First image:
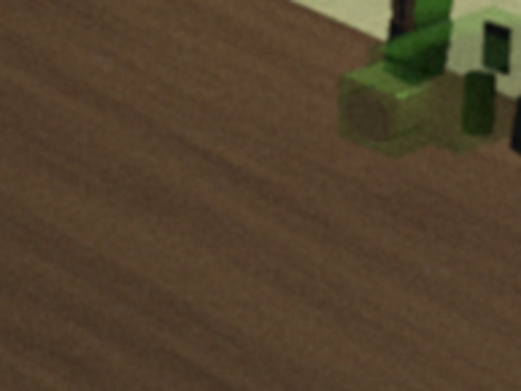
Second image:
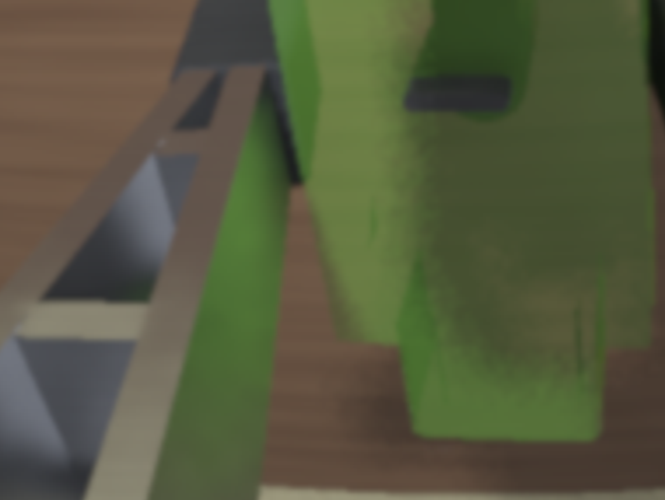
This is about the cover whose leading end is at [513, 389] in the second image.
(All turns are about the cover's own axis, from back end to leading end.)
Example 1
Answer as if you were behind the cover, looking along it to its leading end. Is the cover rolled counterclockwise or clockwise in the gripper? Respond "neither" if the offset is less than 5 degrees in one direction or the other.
clockwise
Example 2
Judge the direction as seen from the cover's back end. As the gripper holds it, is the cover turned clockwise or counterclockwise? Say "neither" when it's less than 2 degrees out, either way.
clockwise
